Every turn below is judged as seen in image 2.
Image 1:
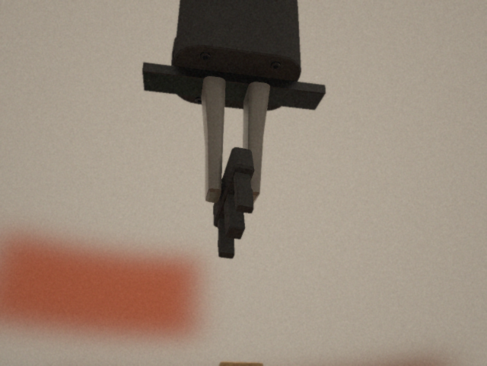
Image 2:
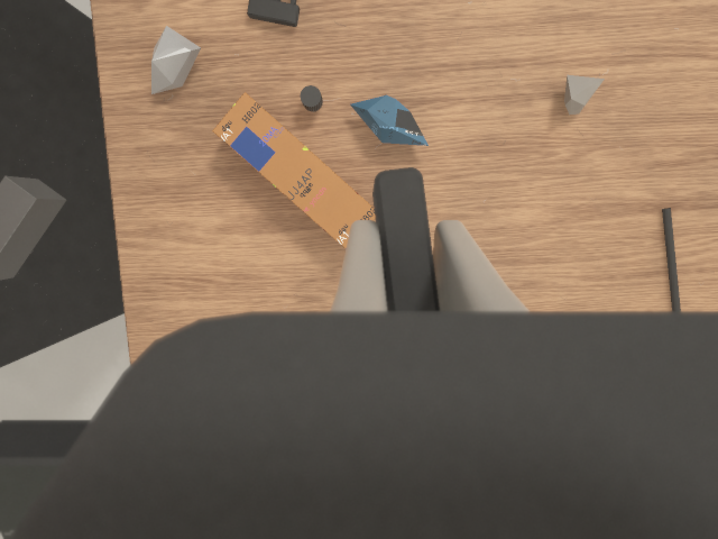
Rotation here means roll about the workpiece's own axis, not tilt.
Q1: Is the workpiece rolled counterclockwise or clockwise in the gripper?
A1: Counterclockwise
